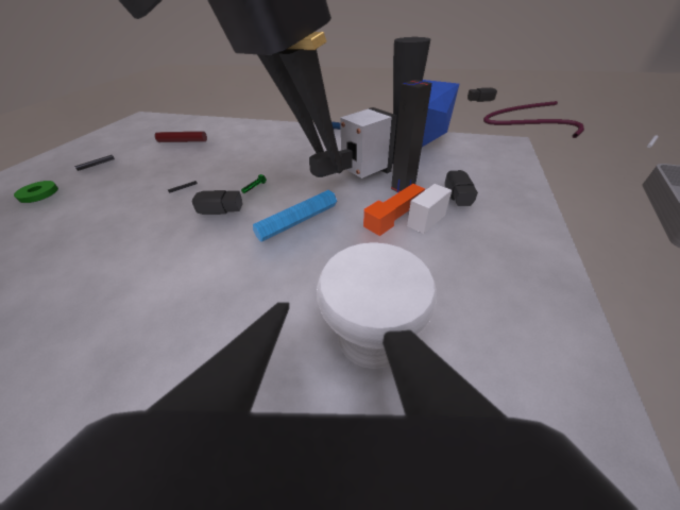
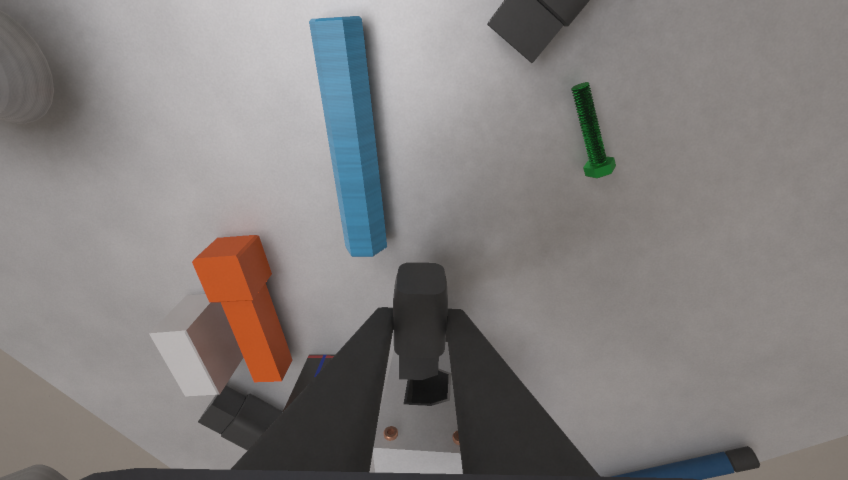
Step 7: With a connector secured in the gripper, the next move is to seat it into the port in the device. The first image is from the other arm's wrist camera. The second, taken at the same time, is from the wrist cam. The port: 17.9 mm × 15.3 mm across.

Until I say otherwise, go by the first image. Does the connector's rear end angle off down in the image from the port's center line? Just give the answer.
No
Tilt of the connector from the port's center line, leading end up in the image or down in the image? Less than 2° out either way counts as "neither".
Down
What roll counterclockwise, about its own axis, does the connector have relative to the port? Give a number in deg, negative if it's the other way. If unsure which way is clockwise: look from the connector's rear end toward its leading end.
5
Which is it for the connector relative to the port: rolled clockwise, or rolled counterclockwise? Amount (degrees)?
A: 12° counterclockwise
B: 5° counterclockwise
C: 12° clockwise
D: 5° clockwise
B
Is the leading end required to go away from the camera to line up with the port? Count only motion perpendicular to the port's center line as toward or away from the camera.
Yes
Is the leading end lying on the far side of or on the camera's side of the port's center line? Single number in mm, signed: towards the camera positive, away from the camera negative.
1.5
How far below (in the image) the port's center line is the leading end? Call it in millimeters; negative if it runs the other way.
5.4
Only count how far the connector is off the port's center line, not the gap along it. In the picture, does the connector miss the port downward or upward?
It misses downward in the picture.
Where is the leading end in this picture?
(348, 157)
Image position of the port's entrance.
(351, 150)
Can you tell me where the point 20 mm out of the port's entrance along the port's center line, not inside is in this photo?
(336, 156)
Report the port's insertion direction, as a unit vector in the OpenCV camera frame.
[0.80, -0.44, 0.42]
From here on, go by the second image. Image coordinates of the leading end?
(419, 362)
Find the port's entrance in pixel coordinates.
(428, 385)
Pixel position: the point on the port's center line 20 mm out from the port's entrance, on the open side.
(427, 346)
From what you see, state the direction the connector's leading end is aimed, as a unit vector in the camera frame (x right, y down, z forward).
[-0.03, 0.85, 0.52]
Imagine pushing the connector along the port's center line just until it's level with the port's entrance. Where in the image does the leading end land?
(419, 377)
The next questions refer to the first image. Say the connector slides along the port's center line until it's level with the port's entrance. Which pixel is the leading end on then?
(354, 155)
